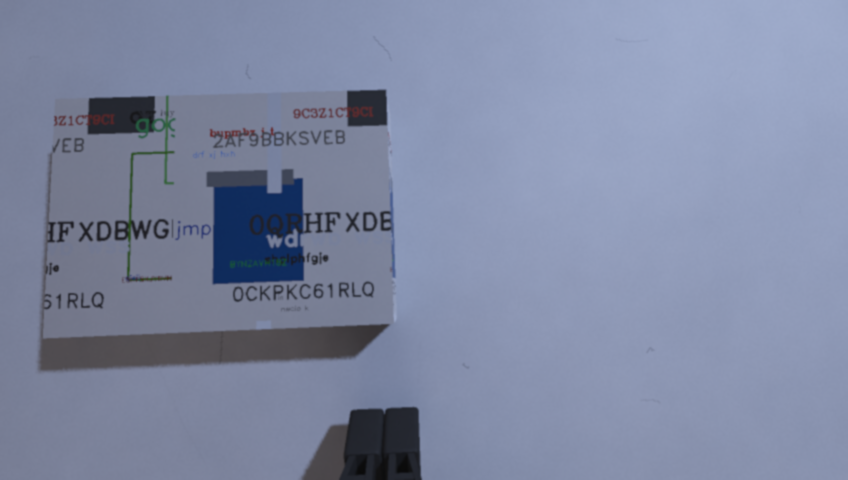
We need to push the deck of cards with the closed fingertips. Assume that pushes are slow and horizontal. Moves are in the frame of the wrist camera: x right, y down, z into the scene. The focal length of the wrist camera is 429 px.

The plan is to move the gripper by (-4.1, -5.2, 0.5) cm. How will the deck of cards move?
It slides along with almost no turn.

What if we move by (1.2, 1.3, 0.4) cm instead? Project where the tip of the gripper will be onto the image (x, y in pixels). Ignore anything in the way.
(425, 469)
